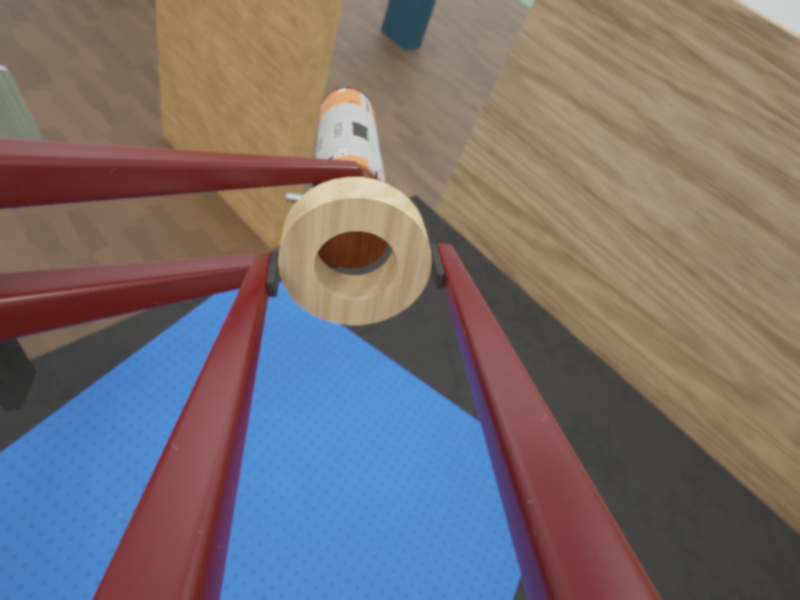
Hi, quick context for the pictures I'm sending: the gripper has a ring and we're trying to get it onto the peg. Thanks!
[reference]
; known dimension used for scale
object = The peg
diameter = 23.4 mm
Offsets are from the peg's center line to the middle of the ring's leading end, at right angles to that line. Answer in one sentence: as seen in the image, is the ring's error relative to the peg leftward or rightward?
Its error is rightward.
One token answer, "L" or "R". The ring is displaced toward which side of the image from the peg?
R
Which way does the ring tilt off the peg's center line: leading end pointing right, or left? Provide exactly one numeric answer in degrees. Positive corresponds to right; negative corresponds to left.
0
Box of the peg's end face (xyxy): [314, 205, 388, 268]
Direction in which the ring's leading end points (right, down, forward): [-0.10, -0.61, 0.78]
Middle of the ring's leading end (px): (355, 243)
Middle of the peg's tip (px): (351, 238)
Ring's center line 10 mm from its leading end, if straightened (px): (355, 261)
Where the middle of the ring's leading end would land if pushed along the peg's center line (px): (354, 238)
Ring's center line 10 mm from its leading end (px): (355, 261)
